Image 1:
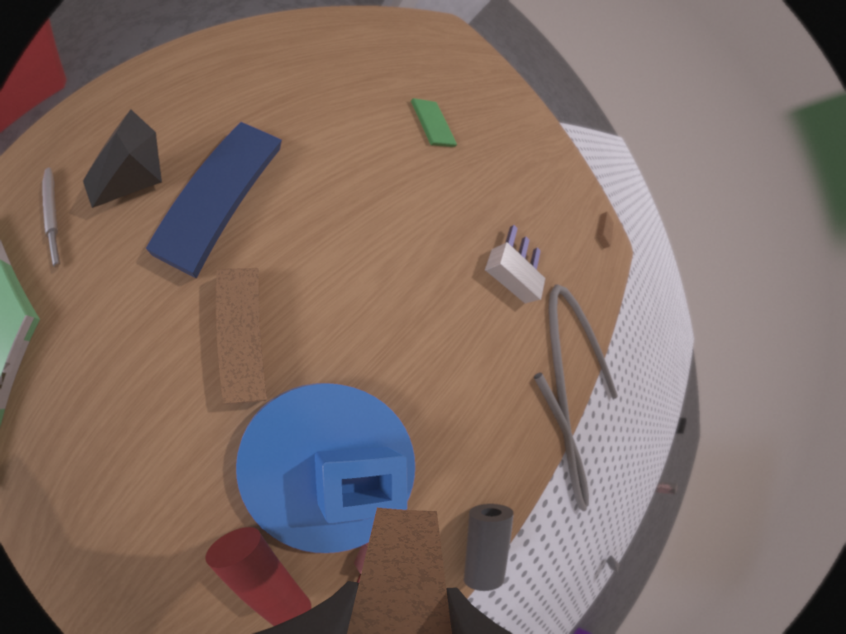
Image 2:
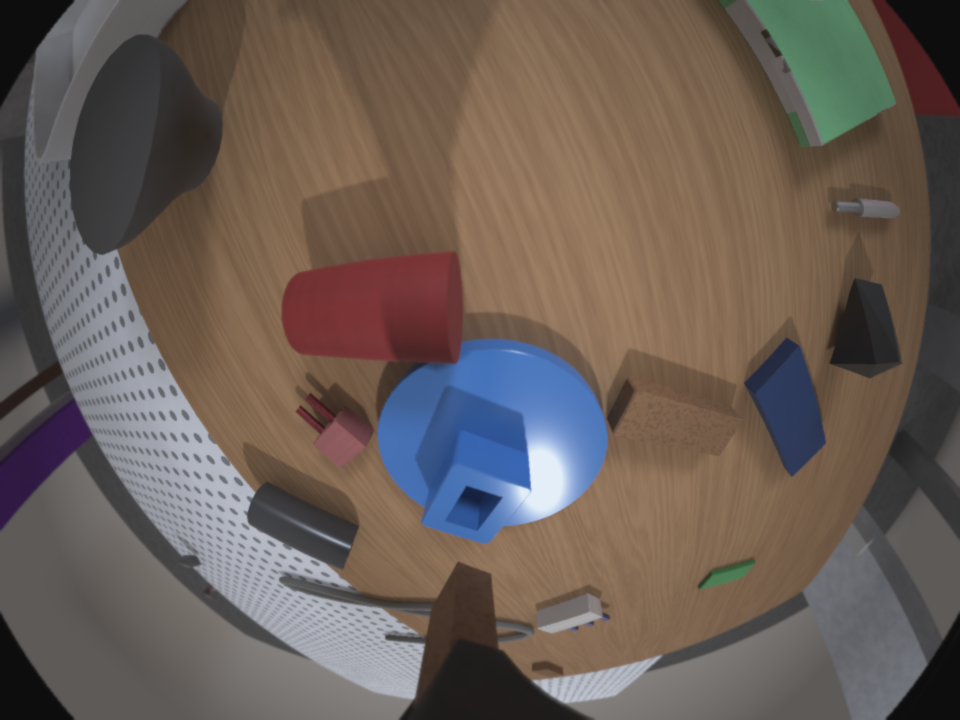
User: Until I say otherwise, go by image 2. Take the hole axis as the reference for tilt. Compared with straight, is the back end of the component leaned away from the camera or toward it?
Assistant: Toward the camera
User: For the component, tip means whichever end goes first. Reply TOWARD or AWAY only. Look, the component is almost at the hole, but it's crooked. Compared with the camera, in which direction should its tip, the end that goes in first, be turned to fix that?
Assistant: TOWARD
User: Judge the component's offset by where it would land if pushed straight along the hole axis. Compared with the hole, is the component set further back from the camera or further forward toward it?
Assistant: Further back
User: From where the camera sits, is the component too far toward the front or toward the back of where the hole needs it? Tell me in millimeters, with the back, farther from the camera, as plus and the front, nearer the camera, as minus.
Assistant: +1.7 mm
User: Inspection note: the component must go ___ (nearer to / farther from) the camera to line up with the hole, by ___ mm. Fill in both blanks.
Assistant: Nearer to, 1.7 mm
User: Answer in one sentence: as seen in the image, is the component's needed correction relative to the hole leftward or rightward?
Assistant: Its needed correction is rightward.
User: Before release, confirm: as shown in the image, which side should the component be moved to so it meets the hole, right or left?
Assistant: Right
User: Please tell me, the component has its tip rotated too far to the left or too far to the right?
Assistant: Too far to the left.
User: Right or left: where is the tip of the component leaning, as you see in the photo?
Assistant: left
